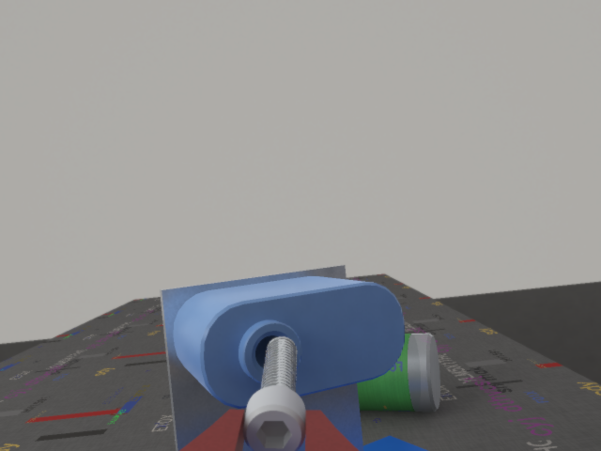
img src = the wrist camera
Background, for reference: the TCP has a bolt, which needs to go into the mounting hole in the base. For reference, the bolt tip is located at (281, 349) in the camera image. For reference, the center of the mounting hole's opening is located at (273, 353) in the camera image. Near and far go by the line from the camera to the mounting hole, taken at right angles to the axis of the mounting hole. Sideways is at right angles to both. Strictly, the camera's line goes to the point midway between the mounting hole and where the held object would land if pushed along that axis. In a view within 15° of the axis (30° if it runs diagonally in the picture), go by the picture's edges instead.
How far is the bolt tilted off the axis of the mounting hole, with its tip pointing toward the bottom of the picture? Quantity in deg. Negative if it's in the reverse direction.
-26

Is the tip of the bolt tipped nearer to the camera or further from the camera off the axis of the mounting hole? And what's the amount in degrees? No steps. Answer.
13 degrees further

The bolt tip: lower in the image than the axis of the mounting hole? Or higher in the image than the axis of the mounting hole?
Higher

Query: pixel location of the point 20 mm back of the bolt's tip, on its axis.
(277, 393)

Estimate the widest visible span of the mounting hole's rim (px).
35

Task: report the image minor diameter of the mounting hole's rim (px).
32

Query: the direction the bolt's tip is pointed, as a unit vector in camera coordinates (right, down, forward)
[0.01, -0.26, 0.97]

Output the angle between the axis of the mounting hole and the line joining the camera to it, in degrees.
23

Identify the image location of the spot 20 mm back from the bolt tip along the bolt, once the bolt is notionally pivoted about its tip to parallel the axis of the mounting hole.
(314, 365)

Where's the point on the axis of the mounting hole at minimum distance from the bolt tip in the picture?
(277, 355)

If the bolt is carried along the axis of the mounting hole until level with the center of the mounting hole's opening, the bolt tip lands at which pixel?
(277, 348)
